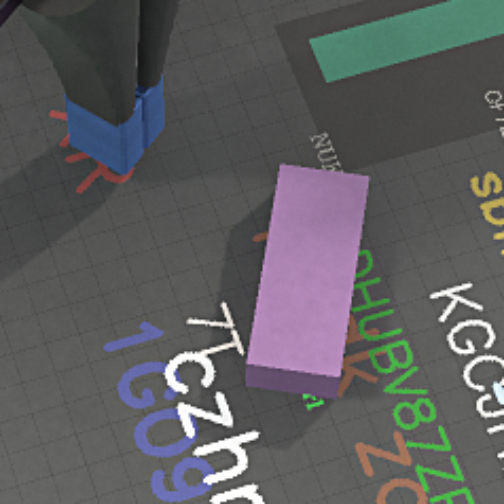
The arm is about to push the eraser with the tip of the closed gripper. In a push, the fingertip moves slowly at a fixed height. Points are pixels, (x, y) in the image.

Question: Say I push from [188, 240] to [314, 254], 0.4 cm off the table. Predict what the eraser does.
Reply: It slides, and turns clockwise by about 25° (seen from above).
